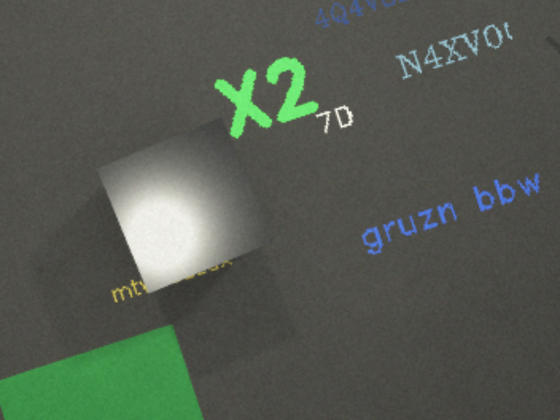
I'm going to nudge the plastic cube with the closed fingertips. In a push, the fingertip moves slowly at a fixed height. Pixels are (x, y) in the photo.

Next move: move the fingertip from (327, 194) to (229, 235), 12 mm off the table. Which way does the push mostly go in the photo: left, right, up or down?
left

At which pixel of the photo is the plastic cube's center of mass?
(182, 208)

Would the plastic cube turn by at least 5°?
Yes.
